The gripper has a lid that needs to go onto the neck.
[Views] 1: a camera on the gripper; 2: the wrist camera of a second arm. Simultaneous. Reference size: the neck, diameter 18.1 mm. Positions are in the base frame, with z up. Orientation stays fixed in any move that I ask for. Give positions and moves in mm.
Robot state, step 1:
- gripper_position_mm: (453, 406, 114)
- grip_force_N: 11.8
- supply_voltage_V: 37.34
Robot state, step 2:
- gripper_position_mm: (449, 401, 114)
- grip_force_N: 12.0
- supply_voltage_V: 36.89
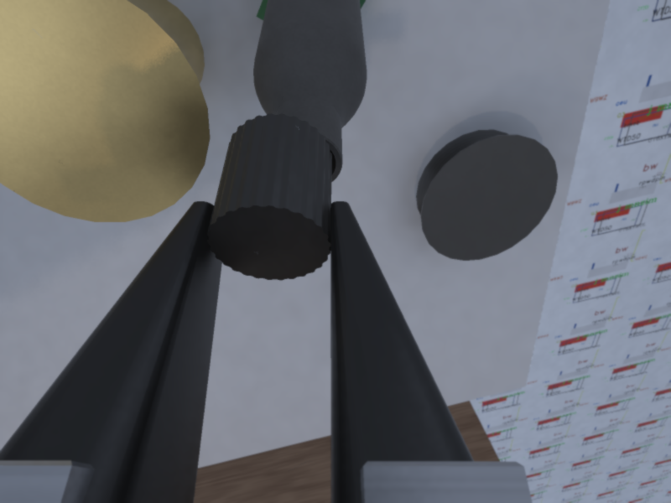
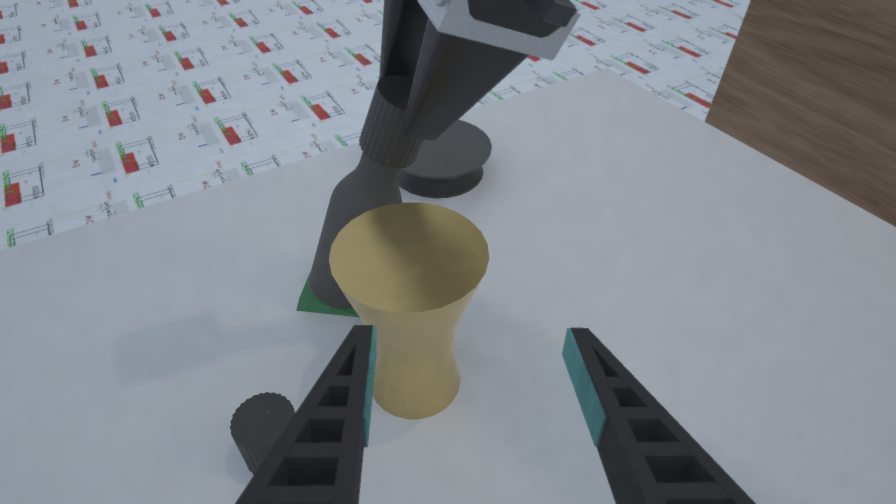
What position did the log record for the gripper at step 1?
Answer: (453, 406, 114)
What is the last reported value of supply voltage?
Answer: 36.89 V
